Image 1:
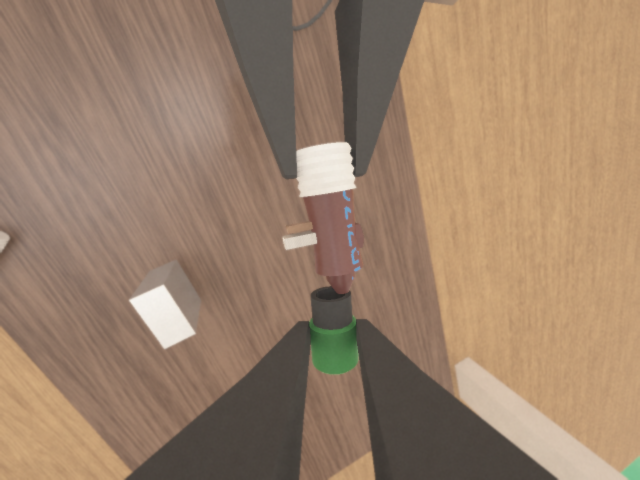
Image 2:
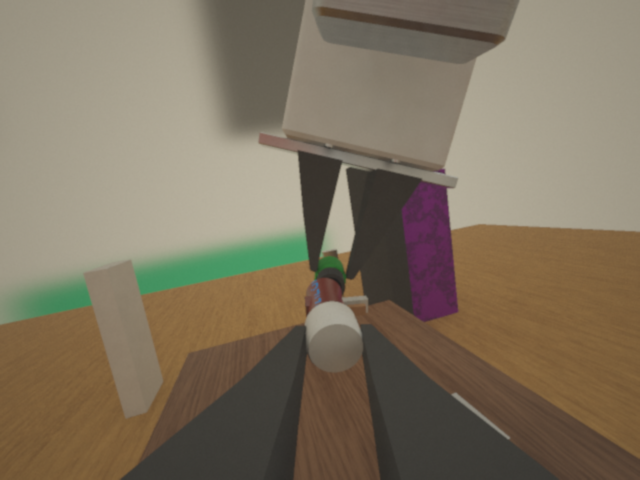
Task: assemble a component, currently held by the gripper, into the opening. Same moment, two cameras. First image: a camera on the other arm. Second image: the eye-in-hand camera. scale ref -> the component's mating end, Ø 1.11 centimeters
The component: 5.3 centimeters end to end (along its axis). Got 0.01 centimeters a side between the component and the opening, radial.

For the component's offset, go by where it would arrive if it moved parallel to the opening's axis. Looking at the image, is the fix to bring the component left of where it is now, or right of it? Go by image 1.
The fix is to bring it left.

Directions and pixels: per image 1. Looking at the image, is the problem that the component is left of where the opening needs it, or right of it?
It's right of it.

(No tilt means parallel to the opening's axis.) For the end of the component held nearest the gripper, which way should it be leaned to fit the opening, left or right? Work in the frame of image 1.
right
